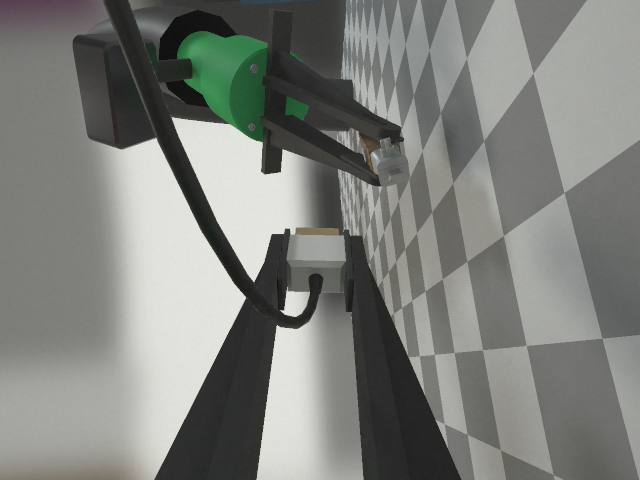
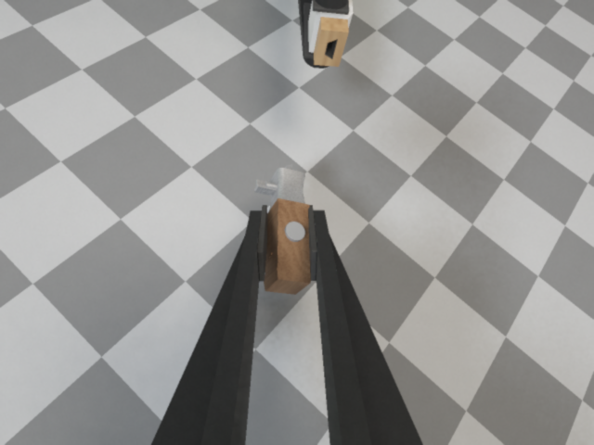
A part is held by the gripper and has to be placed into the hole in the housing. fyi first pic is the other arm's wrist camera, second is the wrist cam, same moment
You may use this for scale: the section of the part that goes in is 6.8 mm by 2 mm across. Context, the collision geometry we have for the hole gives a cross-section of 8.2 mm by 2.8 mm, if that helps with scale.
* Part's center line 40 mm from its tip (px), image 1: x=376, y=144
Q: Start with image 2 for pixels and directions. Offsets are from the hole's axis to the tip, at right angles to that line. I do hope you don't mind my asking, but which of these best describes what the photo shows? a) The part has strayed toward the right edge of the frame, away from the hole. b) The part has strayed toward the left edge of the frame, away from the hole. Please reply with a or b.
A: b
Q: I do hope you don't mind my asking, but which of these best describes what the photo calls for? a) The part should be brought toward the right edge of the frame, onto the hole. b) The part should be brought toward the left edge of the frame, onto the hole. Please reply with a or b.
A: a
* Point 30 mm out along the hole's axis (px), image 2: x=334, y=120
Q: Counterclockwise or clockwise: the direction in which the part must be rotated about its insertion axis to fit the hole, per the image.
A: counterclockwise
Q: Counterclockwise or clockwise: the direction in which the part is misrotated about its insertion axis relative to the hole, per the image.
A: clockwise
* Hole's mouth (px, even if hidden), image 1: x=317, y=239
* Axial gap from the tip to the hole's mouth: 30 mm
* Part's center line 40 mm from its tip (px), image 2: x=287, y=264
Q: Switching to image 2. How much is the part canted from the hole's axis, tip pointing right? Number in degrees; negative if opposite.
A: -1
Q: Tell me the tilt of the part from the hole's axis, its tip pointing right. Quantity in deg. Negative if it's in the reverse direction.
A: -1
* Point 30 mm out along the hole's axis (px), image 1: x=318, y=201
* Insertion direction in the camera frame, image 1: [-0.01, 0.53, -0.85]
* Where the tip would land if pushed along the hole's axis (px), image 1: x=409, y=210
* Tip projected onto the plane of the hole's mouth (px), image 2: x=287, y=106
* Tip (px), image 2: x=286, y=168
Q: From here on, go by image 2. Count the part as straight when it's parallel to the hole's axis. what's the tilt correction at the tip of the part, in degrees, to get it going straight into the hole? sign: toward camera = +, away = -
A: +6°
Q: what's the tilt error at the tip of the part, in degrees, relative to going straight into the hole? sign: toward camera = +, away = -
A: -6°
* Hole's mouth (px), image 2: x=330, y=49
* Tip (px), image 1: x=396, y=176
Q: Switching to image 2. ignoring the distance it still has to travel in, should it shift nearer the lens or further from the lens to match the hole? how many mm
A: nearer the lens, 29 mm
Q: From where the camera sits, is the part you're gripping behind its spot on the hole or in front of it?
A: Behind
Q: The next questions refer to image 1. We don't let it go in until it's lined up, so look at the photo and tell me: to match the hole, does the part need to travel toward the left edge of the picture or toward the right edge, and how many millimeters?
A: Toward the left edge, 33 mm
